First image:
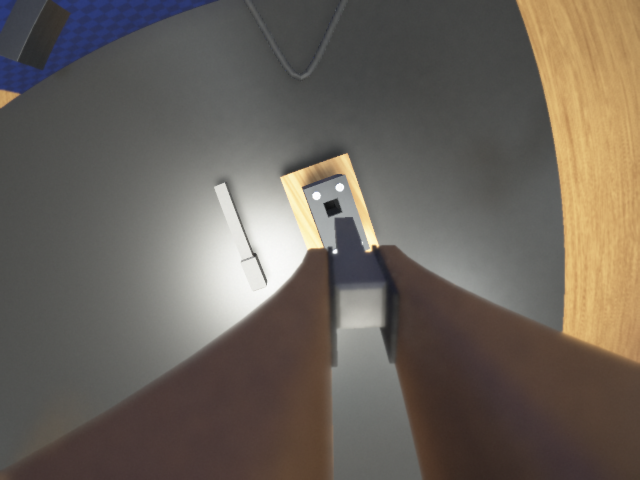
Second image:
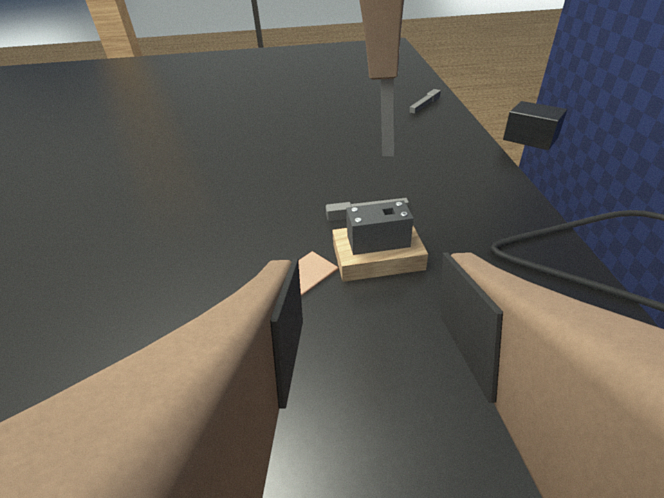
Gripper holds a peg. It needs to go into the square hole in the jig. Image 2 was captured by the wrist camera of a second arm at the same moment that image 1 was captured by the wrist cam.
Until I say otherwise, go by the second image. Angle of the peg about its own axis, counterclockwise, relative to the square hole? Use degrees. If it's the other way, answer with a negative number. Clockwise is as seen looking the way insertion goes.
-17
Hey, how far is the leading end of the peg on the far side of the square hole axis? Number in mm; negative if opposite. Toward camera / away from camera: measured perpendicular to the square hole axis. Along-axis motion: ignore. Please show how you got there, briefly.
Tip at [388, 154], square hole at [388, 211]
Gap along the axis ≈ 45.6 mm
Pushed straight in, it lands at [385, 209]
Its miss has a component of 1.3 px away from the camera
Scale that way ≈ 0.75 px/mm
Offset = 1.3 / 0.75 = 1.7 mm
Final answer: 1.7
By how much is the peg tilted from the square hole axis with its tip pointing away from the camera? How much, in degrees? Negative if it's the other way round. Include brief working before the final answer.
If it were straight, the peg would be seen about 63° from end-on
It's seen about 70° from end-on
Its back end leans 70 - 63 = 7° away from the camera, so its tip points toward the camera
Final answer: -7
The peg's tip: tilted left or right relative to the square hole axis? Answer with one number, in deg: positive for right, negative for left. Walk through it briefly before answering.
Tip at [388, 154]
30 mm back along its center line: [387, 109]
If it were straight, that would be at [390, 111]
The difference has a component of 2.5 px left
At about 1.58 px/mm, that's 2.5 / 1.58 = 1.6 mm
Its back end leans asin(1.6 / 30) = 3° that way, so its tip points right
Final answer: 3
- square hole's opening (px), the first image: [332, 207]
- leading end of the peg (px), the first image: [343, 226]
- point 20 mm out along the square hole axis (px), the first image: [338, 212]
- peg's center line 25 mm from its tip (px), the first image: [347, 242]
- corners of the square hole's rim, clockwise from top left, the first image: [323, 203], [337, 198], [342, 211], [328, 217]
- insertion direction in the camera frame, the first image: [-0.10, -0.21, 0.97]
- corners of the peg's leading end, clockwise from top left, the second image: [382, 152], [394, 152], [393, 156], [382, 156]
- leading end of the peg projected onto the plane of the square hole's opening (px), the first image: [330, 212]
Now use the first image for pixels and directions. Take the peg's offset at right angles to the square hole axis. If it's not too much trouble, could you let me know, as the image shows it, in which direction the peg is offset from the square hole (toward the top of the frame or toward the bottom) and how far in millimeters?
Toward the bottom of the frame, 2.6 mm
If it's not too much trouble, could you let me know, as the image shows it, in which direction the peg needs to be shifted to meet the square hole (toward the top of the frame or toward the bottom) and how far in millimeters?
Toward the top of the frame, 2.6 mm
